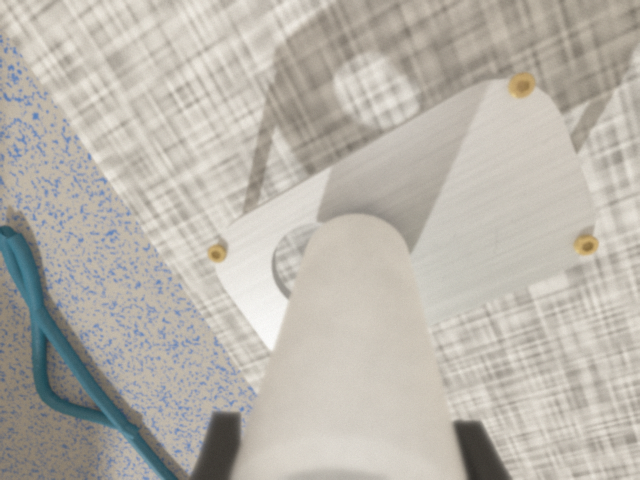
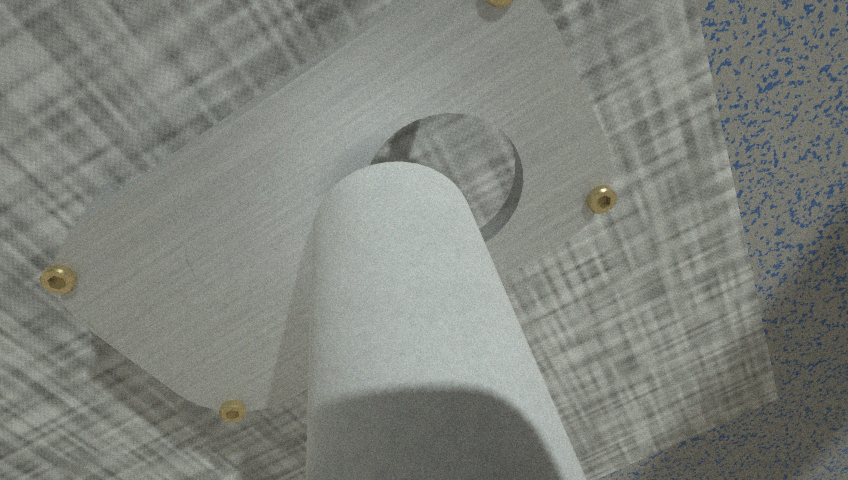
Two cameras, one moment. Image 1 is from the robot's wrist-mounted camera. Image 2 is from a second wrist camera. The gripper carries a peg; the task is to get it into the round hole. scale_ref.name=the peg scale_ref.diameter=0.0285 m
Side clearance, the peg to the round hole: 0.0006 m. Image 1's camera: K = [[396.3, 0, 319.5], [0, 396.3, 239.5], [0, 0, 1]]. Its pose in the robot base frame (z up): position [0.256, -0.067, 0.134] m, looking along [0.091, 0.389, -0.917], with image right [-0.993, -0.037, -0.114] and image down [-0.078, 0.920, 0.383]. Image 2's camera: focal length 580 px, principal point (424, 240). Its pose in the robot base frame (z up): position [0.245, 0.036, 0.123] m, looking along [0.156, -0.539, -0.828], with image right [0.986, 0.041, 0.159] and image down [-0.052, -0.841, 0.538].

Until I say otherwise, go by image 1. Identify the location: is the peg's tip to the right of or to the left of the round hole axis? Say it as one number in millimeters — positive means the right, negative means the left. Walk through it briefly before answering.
Leading end at (356, 260), round hole at (321, 270)
Gap along the axis ≈ 3.2 mm
Pushed straight in, it lands at (356, 255)
Its miss has a component of 32.7 px to the right
Scale that way ≈ 3.49 px/mm
Offset = 32.7 / 3.49 = 9.4 mm
So: 9.4
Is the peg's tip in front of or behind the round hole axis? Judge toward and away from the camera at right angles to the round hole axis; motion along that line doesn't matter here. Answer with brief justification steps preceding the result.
Image 1: leading end at (356, 260), round hole at (321, 270)
Image 2: leading end at (392, 228), round hole at (445, 190)
Let g be the gap along the axis, d the offset away from image 1's camera, and s the offset to the right in image 1
s ≈ 9.4 mm
In image 1 it looks -5.0 mm out along the axis: 0.47 g + 0.88 d - 0.08 s = -5.0
In image 2 it looks 2.8 mm out along the axis: 0.5 g - 0.76 d - 0.4 s = 2.8
Solving: g = 3.2 mm, d = -6.5 mm
So: in front
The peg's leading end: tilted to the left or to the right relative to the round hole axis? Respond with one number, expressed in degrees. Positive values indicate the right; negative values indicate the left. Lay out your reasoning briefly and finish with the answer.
Leading end at (356, 260)
50 mm back along its center line: (351, 395)
If it were straight, that would be at (347, 394)
The difference has a component of 4.2 px to the right
At about 6.3 px/mm, that's 4.2 / 6.3 = 0.7 mm
Its back end leans asin(0.7 / 50) = 1° that way, so its leading end points to the left
So: -1
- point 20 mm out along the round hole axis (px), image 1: (312, 307)
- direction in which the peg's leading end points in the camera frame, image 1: [0.10, -0.38, 0.92]
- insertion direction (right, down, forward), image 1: [0.11, -0.38, 0.92]
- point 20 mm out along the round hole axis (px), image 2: (469, 251)
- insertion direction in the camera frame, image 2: [-0.16, -0.54, 0.83]
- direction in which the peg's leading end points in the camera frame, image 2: [-0.15, -0.54, 0.83]
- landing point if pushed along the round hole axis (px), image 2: (390, 219)
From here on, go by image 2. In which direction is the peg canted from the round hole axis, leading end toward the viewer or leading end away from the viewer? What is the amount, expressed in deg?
0°
